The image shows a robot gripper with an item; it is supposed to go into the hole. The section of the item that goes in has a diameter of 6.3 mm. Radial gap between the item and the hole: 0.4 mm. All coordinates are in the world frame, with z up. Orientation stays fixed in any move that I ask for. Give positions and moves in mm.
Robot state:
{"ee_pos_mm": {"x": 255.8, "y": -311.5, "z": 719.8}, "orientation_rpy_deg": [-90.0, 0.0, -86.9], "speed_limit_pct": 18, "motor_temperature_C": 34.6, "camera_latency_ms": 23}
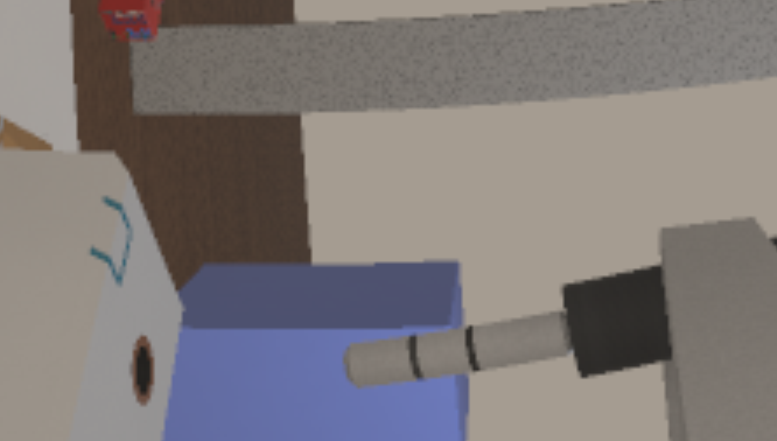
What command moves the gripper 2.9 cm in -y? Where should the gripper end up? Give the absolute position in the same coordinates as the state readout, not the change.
{"x": 255.8, "y": -340.5, "z": 719.8}
